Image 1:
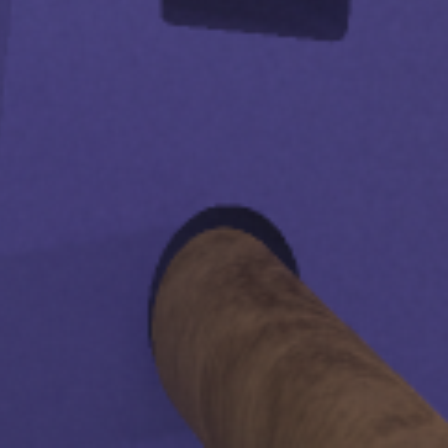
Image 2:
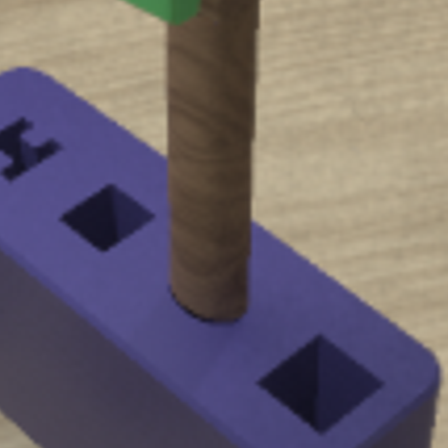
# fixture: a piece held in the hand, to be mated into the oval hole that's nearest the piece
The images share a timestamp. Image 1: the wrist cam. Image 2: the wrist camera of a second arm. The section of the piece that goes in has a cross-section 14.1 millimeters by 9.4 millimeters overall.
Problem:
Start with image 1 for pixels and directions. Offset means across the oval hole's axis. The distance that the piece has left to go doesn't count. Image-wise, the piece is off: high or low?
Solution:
Low
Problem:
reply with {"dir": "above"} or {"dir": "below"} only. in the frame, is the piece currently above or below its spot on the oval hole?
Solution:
{"dir": "below"}
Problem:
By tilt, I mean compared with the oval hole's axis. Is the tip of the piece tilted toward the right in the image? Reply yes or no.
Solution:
no
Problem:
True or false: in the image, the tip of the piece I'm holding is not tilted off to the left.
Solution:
False
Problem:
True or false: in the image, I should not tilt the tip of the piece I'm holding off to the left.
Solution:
True
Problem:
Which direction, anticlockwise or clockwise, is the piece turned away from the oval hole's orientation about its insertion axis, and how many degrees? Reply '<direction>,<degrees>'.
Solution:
anticlockwise,6
